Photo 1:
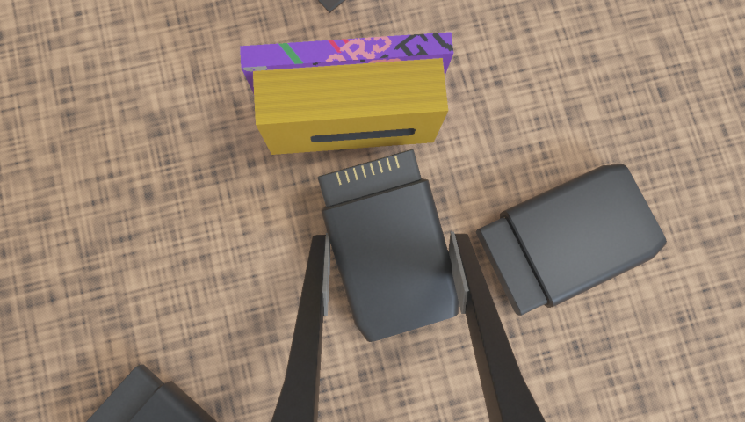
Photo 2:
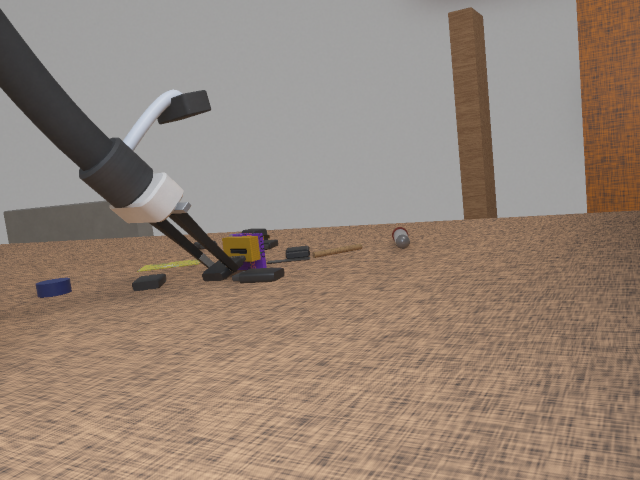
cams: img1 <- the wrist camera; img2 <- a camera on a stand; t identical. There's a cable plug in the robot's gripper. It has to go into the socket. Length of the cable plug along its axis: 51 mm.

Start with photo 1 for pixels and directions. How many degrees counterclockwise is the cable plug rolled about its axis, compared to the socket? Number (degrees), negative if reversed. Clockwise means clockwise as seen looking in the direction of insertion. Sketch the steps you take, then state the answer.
Across its tip, its midline runs from (317, 176) to (412, 149)
Matched to the socket, that would run from (317, 176) to (412, 149)
So it's rolled about 0°
Answer: 0

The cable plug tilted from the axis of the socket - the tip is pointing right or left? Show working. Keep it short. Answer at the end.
Tip at (365, 162)
50 mm back along its center line: (411, 323)
If it were straight, that would be at (380, 336)
The difference has a component of 33.4 px right
At about 3.45 px/mm, that's 33.4 / 3.45 = 9.7 mm
Its tail end leans asin(9.7 / 50) = 11° that way, so its tip points left
Answer: Left

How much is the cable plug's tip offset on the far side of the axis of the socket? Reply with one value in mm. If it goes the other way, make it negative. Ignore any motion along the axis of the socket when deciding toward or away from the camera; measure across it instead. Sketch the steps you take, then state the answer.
Photo 1: tip at (365, 162), socket at (363, 135)
Photo 2: tip at (235, 258), socket at (238, 251)
Let g be the gap along the axis, d the offset away from photo 1's camera, and s the offset to the right in photo 1
s ≈ -0.1 mm
In photo 1 it looks 7.9 mm out along the axis: 0.96 g + 0.29 d = 7.9
In photo 2 it looks 7.9 mm across the axis (down is positive): 0.99 d + 0.13 s = 7.9
Solving: g = 5.8 mm, d = 8.0 mm
Answer: 8.0

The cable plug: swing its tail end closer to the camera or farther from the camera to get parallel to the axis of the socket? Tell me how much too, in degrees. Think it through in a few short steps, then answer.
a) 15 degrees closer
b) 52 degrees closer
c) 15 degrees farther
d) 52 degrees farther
If it were straight, the cable plug would be seen about 76° from end-on
It's seen about 91° from end-on
Its tail end leans 91 - 76 = 15° farther from the camera, so its tip points closer to the camera
Answer: a
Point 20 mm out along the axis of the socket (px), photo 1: (369, 205)
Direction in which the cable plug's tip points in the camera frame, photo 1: [-0.28, -0.96, -0.10]
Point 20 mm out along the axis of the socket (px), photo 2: (226, 253)
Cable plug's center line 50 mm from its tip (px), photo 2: (212, 277)
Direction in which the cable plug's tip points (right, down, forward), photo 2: [0.41, -0.40, 0.82]
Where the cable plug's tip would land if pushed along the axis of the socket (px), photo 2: (239, 257)
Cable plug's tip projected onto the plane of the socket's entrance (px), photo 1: (363, 143)
